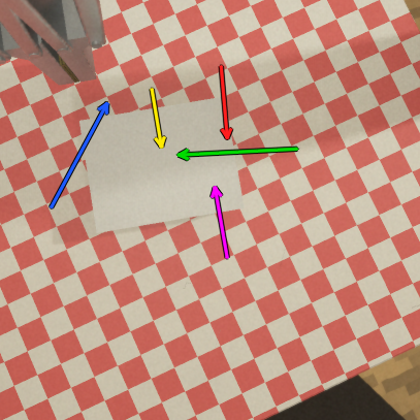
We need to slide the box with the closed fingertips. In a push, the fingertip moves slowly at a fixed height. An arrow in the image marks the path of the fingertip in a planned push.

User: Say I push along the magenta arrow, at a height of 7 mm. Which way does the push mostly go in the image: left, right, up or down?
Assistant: up

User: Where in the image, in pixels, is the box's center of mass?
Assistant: [162, 166]

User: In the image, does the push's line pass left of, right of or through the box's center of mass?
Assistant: Right of it

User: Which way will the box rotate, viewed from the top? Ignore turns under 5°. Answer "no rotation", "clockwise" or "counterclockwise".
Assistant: counterclockwise
